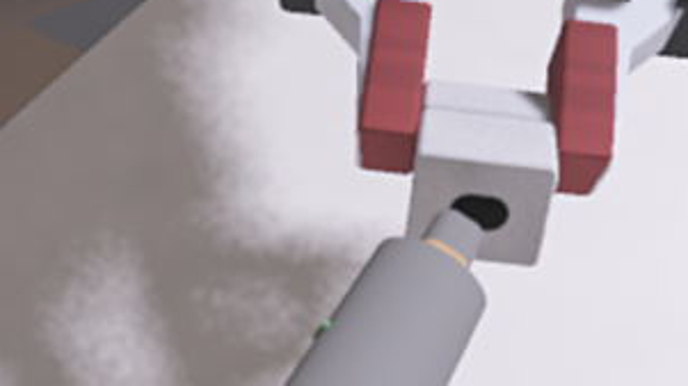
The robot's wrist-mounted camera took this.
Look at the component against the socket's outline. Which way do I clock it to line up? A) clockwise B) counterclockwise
B
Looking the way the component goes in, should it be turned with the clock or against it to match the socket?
Against it
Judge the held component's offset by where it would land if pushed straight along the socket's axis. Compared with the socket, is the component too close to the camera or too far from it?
Too close
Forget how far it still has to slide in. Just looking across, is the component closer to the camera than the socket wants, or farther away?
closer
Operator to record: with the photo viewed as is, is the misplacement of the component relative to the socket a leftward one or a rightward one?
Leftward
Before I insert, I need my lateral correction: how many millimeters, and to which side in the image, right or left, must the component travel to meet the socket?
2.7 mm, right
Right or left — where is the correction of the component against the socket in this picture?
Right
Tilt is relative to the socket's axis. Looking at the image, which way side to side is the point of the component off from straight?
Right
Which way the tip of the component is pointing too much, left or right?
It points too much to the right.
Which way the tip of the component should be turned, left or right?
It should be turned to the left.
